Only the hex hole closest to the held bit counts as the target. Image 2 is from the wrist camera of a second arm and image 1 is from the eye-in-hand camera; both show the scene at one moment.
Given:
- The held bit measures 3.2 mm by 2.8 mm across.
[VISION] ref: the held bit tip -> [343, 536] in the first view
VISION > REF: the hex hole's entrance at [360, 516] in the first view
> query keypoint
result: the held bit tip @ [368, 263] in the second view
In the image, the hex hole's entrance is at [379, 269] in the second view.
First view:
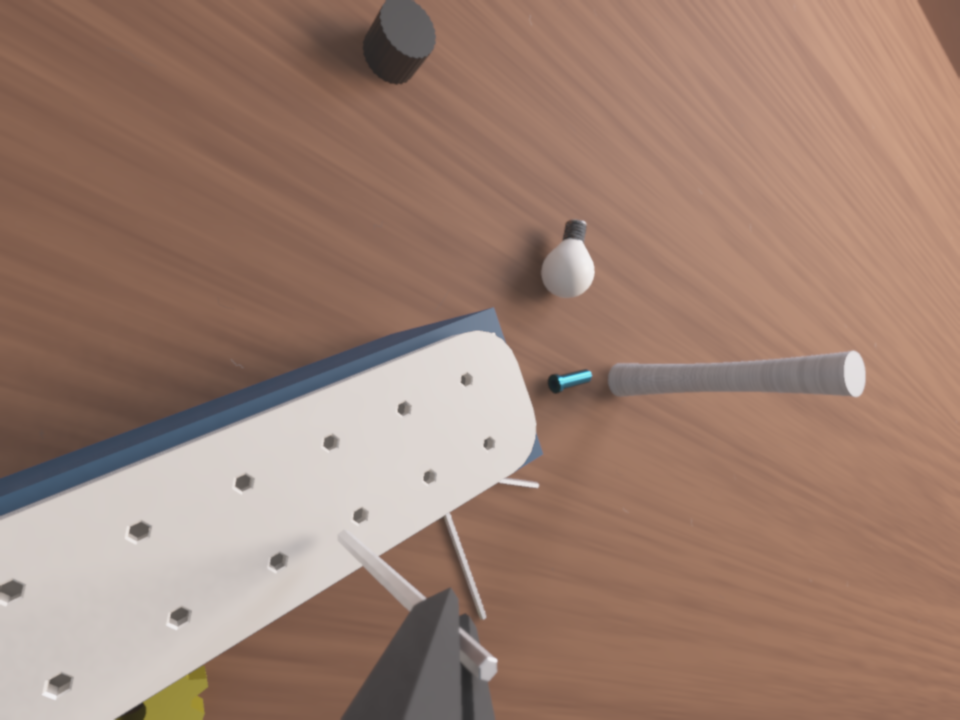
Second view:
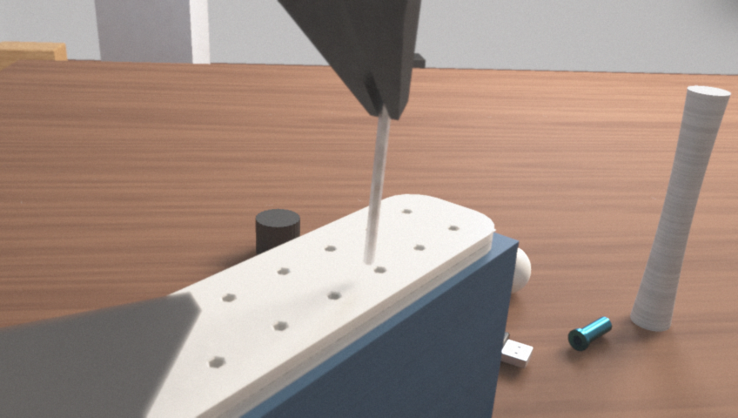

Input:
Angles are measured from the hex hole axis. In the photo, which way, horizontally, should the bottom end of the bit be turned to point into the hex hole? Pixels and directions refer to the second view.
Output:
Right
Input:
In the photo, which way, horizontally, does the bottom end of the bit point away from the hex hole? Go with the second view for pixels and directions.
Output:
Left
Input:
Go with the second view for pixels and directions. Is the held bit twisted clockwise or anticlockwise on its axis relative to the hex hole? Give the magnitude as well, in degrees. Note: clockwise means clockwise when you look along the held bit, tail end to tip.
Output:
Anticlockwise, 10.2 degrees
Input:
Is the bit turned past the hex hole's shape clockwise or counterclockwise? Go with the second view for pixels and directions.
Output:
counterclockwise
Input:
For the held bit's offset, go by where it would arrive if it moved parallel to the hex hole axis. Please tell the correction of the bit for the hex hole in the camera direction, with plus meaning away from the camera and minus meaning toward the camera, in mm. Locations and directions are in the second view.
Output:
+5.2 mm
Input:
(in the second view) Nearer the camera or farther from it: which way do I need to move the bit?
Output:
Farther from it.
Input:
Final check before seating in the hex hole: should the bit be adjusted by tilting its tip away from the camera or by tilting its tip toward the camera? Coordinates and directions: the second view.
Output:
It should be adjusted by tilting its tip 2.0° toward the camera.
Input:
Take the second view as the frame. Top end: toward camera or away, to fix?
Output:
away
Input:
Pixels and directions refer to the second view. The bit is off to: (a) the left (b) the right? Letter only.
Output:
a
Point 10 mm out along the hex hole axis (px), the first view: [374, 525]
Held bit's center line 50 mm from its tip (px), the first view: [451, 635]
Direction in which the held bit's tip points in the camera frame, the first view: [-0.55, 0.00, 0.84]
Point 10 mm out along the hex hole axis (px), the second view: [381, 239]
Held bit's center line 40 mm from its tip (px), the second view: [383, 130]
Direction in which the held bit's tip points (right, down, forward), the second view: [-0.10, 0.90, 0.43]
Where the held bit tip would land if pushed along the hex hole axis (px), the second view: [367, 277]
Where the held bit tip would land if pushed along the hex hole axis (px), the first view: [337, 531]
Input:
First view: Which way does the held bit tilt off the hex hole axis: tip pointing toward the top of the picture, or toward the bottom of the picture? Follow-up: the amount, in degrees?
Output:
Up, 3.1 degrees
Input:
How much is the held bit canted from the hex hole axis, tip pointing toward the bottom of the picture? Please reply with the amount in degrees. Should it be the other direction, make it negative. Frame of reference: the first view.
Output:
-3.1
